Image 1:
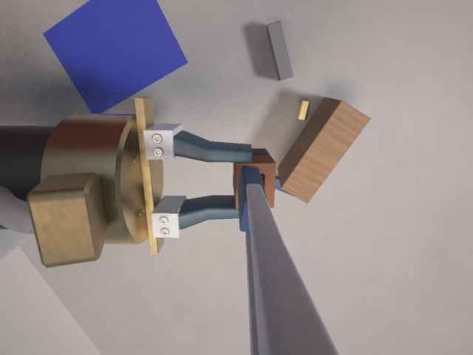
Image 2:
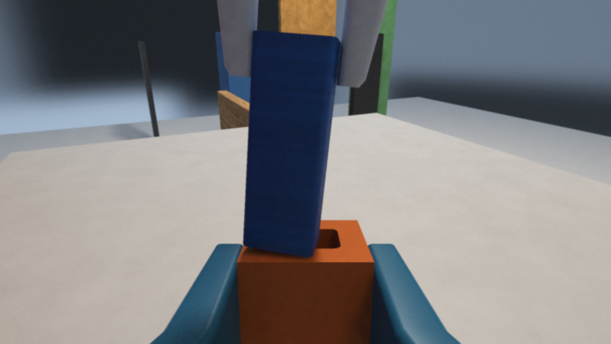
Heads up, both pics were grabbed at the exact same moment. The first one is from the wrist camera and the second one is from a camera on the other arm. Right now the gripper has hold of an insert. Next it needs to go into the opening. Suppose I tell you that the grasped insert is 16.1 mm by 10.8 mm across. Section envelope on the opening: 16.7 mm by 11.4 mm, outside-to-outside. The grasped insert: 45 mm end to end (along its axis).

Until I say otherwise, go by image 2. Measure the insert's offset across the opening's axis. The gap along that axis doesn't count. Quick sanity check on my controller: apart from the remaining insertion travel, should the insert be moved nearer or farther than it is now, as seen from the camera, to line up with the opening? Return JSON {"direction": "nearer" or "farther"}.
{"direction": "farther"}
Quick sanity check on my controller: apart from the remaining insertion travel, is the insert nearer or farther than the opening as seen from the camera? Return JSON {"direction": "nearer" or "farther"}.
{"direction": "nearer"}
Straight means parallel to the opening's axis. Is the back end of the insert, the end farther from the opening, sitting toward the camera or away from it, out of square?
Toward the camera
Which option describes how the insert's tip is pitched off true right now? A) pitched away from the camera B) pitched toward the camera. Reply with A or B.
A
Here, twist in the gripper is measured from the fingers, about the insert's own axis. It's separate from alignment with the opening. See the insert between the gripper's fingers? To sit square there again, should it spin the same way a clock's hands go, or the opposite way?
It should spin the opposite way to a clock's hands, by 11°.
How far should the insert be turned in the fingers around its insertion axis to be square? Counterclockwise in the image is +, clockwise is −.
11°
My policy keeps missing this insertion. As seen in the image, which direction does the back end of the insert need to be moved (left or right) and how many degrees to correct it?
Left, 5 degrees
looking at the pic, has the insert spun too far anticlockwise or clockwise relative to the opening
clockwise
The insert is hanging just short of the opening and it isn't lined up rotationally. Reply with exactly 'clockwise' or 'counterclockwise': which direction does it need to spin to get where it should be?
counterclockwise
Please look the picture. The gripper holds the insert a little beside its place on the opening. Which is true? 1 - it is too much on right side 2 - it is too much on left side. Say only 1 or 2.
2
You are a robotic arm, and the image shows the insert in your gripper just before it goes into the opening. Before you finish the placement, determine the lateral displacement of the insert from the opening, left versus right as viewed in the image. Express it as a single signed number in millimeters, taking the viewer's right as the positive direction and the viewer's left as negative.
-5.6 mm
